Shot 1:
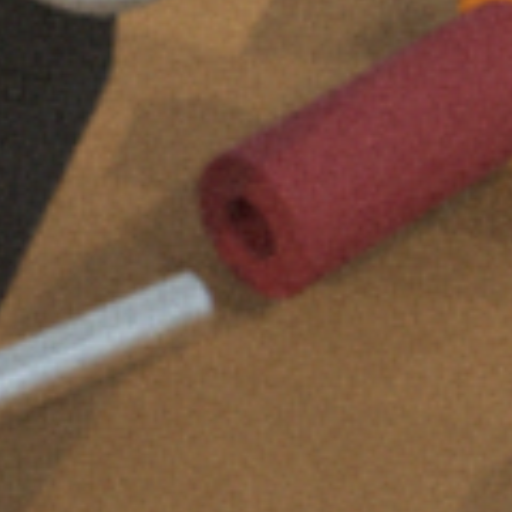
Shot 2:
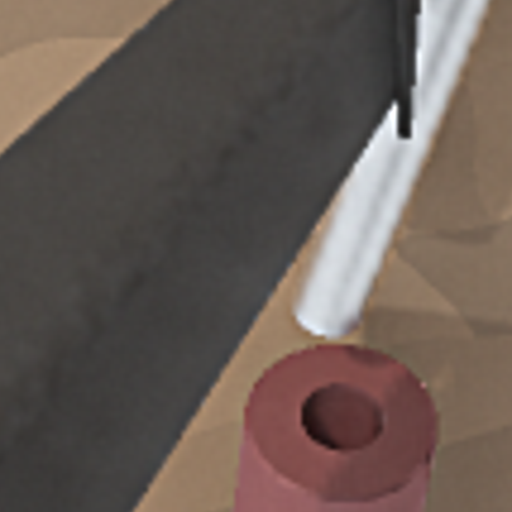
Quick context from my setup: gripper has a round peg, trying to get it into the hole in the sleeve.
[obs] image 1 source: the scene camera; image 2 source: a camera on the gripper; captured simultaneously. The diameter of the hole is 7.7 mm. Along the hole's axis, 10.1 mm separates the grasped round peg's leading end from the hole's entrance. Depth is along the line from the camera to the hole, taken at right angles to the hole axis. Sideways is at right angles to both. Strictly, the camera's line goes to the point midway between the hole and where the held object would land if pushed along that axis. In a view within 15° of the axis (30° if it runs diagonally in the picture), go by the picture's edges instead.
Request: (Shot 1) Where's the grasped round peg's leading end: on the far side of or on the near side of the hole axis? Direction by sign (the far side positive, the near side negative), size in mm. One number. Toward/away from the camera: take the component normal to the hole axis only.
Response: -0.2
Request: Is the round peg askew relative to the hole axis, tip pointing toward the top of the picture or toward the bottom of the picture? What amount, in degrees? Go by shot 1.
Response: Down, 8°
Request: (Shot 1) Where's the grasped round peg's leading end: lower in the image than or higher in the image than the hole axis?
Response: Lower
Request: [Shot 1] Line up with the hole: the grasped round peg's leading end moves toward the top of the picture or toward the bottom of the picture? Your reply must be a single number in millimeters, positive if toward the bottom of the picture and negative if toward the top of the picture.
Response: -3.8
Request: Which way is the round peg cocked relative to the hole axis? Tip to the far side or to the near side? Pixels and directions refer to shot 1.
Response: Near side
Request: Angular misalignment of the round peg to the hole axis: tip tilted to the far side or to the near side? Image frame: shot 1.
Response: Near side
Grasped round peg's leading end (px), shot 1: [201, 299]
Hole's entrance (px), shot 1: [250, 228]
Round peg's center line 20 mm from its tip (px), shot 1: [39, 368]
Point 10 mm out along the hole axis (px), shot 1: [183, 269]
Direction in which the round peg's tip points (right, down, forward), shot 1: [0.77, -0.29, 0.57]
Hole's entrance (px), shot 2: [342, 416]
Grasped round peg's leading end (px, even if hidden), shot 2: [324, 313]
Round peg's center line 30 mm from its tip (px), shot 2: [424, 59]
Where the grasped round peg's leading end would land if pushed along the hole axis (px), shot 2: [312, 392]
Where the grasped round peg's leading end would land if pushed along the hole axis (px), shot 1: [269, 257]
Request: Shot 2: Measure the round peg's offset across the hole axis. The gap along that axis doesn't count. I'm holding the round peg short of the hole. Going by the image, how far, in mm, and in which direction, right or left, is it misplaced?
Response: 3.0 mm, left
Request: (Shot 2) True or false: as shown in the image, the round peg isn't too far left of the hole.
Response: False
